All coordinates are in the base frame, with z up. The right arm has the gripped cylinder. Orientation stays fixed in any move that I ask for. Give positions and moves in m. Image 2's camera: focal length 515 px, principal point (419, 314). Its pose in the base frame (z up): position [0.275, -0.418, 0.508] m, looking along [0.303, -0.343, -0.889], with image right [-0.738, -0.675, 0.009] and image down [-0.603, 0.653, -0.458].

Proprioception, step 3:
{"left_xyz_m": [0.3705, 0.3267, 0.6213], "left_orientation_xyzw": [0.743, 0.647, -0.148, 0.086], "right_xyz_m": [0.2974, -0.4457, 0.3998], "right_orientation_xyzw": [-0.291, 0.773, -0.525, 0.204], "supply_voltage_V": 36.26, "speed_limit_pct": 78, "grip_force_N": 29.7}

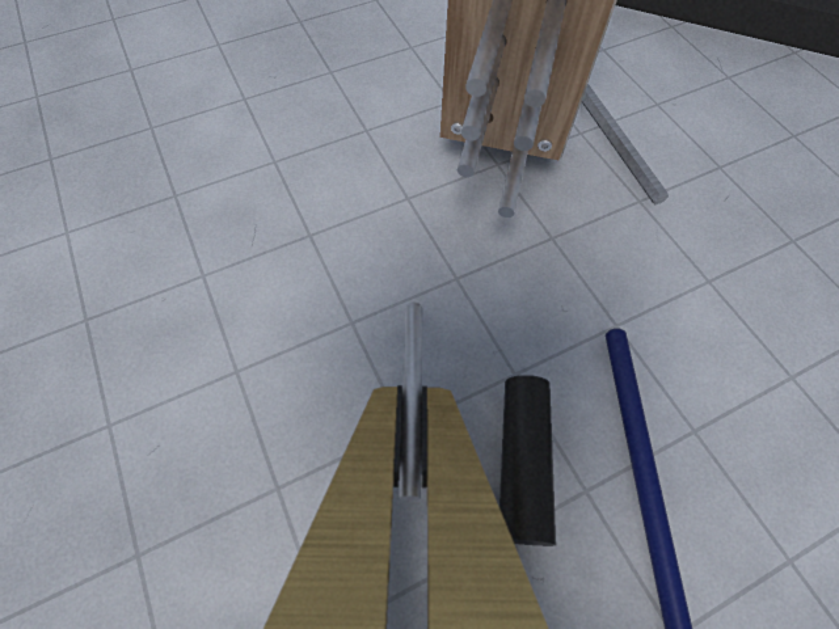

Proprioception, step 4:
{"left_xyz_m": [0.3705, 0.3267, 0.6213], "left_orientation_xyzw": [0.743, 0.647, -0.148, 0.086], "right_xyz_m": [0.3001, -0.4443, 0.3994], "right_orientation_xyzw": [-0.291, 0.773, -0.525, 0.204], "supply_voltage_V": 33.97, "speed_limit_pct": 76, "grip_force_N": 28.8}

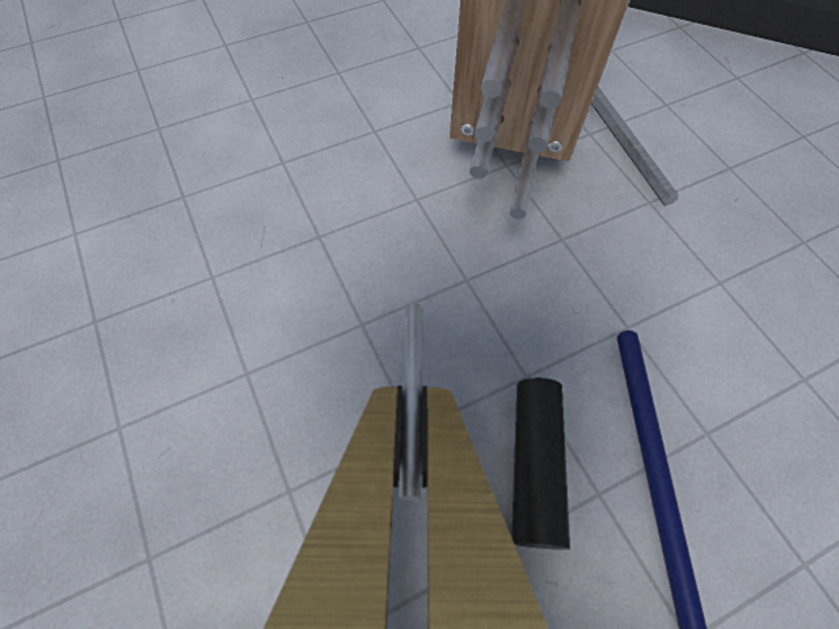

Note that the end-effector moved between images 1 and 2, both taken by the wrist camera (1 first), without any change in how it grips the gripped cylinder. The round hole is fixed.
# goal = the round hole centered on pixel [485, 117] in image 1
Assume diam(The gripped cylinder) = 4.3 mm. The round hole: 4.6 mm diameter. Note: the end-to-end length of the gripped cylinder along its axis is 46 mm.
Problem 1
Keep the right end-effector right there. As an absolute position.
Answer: [0.3001, -0.4443, 0.3994]

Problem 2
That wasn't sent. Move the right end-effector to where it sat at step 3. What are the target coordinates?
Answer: [0.2974, -0.4457, 0.3998]

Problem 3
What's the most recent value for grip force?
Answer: 28.8 N
